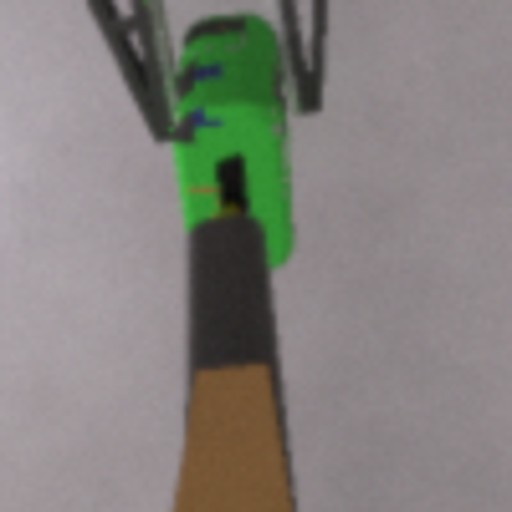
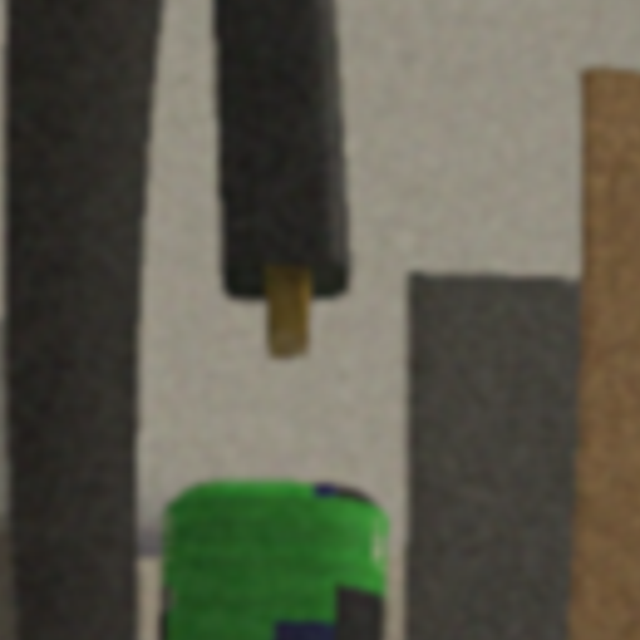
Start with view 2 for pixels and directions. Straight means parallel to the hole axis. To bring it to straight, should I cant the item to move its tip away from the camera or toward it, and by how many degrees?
Tip toward the camera, 7°
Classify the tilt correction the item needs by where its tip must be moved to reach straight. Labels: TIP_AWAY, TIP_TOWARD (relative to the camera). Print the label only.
TIP_TOWARD
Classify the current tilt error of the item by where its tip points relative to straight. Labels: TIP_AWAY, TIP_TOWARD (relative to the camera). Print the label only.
TIP_AWAY
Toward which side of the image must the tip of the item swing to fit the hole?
Left
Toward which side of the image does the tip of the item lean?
Right
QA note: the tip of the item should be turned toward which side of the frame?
Left
